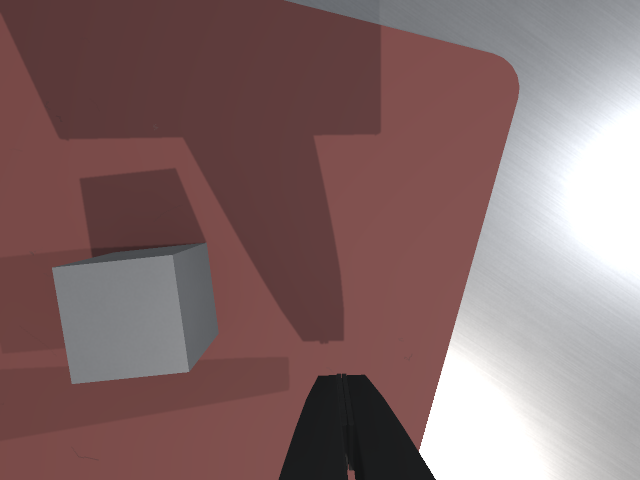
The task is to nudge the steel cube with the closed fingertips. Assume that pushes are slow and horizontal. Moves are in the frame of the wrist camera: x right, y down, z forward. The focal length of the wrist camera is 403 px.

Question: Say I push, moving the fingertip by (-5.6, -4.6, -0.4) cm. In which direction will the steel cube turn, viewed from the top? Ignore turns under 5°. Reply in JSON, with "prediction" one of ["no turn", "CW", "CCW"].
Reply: {"prediction": "CCW"}
